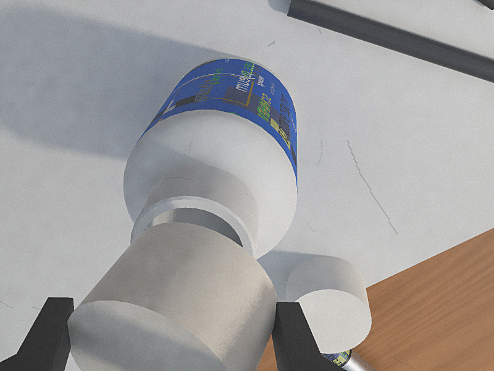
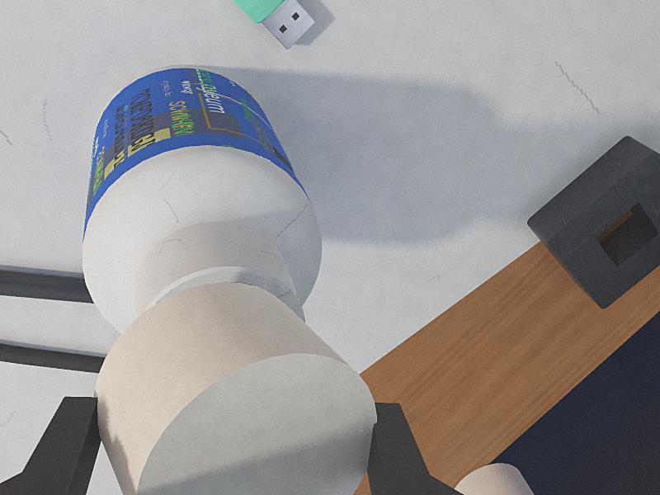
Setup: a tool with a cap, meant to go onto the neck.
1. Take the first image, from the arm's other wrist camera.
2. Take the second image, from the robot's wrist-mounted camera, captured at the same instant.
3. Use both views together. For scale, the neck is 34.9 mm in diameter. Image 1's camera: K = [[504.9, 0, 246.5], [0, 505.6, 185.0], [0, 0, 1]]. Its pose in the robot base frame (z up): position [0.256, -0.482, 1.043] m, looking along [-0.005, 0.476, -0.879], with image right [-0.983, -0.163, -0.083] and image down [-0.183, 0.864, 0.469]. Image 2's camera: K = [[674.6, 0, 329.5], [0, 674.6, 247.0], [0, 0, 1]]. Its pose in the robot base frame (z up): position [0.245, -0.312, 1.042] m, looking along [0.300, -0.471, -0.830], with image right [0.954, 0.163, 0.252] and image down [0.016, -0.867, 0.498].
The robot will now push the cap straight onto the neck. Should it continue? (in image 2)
Not yet. Swing the cap's back end 15.7° left and 4.8° farther from the camera, pivoting on its leading end. Shift the cap 4.5 mm right and 1.5 mm farther from the camera. Then push it straight on.
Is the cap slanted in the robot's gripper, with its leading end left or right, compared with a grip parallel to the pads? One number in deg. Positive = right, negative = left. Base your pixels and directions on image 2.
-24.5
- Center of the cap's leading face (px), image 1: (201, 288)
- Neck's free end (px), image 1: (192, 252)
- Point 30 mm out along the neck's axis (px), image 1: (167, 331)
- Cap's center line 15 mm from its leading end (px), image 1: (173, 332)
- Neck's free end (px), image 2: (223, 340)
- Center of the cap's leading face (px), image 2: (206, 382)
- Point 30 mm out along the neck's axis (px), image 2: (245, 449)
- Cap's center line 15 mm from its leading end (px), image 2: (238, 428)
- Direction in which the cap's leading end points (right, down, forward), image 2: [-0.50, -0.36, 0.79]
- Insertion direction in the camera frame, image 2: [-0.25, -0.50, 0.83]
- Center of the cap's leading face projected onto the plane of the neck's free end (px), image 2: (200, 339)
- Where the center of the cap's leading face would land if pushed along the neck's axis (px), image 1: (208, 257)
